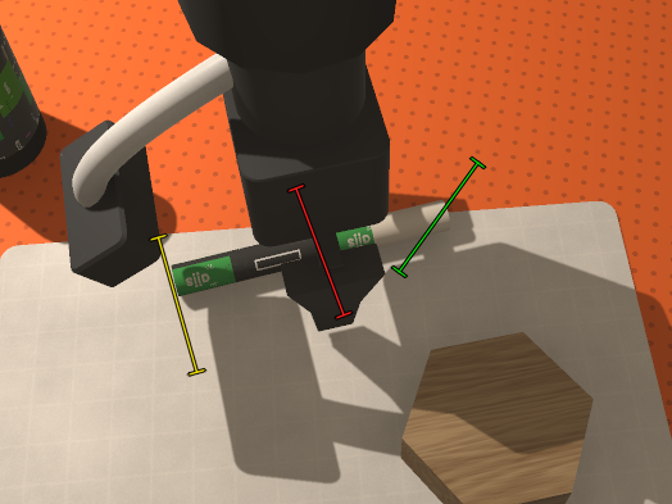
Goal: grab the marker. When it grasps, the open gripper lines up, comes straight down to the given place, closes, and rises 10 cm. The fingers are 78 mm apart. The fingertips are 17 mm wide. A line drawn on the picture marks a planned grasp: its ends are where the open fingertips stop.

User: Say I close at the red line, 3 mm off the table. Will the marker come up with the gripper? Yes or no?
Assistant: Yes
